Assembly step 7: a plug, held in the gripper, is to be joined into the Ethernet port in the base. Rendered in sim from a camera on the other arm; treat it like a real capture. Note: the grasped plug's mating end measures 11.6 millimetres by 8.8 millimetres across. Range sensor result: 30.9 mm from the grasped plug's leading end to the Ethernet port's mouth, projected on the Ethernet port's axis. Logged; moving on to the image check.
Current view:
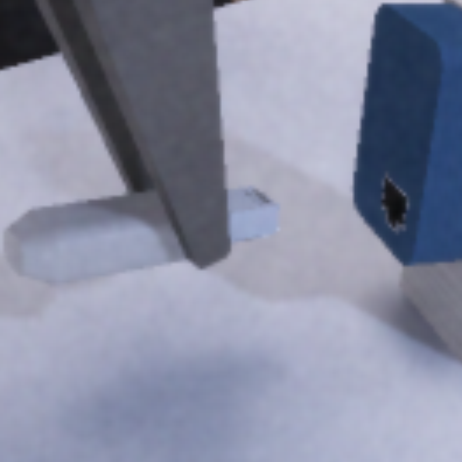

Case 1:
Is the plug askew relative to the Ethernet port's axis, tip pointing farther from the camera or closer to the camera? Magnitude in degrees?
11° farther

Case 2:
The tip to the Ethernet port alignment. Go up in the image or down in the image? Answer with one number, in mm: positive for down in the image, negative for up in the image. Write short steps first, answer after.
Tip at (265, 208), Ethernet port at (394, 201)
Gap along the axis ≈ 30.9 mm
Pushed straight in, it lands at (393, 200)
Its miss has a component of 0.9 px up in the image
Scale that way ≈ 4.35 px/mm
Offset = 0.9 / 4.35 = 0.2 mm
Answer: +0.2

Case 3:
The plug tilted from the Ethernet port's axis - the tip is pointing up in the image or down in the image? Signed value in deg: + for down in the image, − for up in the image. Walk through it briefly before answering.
Tip at (265, 208)
50 mm back along its center line: (46, 246)
If it were straight, that would be at (32, 223)
The difference has a component of 22.9 px down in the image
At about 5.0 px/mm, that's 22.9 / 5.0 = 4.6 mm
Its back end leans asin(4.6 / 50) = 5° that way, so its tip points up in the image
Answer: -5
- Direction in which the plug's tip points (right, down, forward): [0.82, -0.12, 0.56]
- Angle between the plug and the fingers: 73°
